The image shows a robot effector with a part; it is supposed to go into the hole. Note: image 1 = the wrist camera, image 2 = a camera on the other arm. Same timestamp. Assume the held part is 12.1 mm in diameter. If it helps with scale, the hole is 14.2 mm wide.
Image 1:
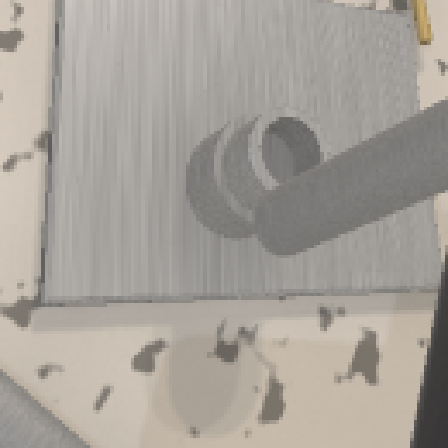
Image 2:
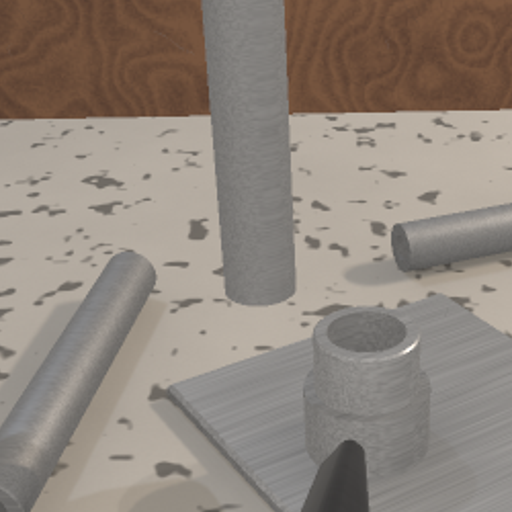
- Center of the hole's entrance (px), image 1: x=291, y=151
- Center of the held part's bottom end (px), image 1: x=283, y=221
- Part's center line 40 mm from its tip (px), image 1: x=416, y=159
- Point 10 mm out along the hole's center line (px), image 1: x=318, y=136
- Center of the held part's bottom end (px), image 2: x=260, y=289
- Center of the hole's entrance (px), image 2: x=366, y=331
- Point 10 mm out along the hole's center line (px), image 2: x=366, y=280
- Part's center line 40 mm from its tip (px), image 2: x=246, y=56
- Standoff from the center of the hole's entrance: 9 mm
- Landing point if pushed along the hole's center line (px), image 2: x=263, y=336
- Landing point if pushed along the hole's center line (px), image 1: x=257, y=233
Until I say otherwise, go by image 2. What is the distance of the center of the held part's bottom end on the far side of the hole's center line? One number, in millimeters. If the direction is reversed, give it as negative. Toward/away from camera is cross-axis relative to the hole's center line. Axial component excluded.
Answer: -1
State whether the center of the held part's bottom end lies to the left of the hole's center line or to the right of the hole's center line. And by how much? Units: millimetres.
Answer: Left, 18 mm
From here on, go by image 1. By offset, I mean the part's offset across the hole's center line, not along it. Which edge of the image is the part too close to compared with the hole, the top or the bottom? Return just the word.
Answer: bottom
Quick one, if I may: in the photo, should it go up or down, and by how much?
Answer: Up, 11 mm
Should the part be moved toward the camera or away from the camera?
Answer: away from the camera
